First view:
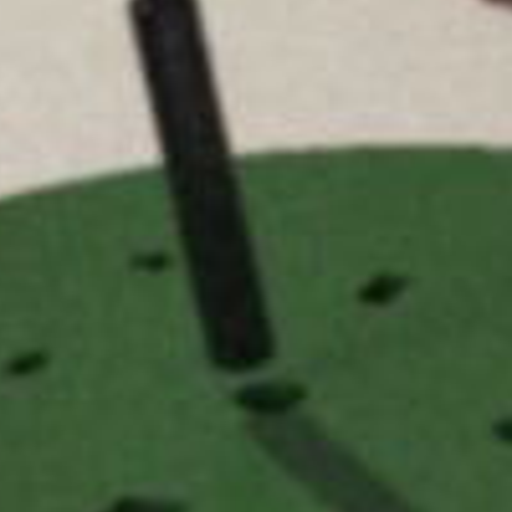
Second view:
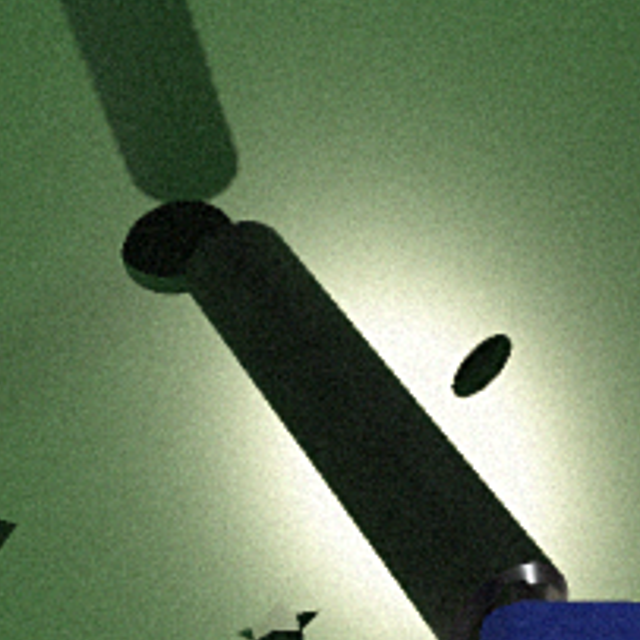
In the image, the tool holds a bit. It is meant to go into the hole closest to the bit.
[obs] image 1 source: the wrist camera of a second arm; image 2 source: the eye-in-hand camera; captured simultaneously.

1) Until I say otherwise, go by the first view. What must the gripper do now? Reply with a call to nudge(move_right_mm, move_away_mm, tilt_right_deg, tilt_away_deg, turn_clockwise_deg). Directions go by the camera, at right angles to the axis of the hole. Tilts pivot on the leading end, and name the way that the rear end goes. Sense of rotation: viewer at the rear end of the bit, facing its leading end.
nudge(1.8, 1.4, 7, 4, 0)
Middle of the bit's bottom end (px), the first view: [243, 360]
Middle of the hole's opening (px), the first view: [269, 396]
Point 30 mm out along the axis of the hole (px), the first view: [237, 24]
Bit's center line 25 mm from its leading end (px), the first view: [175, 61]
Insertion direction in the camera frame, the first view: [0.03, 0.83, 0.56]
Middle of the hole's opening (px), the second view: [180, 247]
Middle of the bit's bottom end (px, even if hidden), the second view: [233, 262]
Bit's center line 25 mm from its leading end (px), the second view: [453, 546]
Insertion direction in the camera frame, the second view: [-0.45, -0.52, 0.72]
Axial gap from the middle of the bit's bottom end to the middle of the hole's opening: 4 mm
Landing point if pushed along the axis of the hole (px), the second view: [216, 224]
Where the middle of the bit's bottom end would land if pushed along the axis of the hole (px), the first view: [247, 405]

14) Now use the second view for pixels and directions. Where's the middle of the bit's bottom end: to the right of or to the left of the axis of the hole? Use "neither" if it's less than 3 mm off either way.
neither

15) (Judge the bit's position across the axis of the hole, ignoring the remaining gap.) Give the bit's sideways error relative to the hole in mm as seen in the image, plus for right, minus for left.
+2 mm
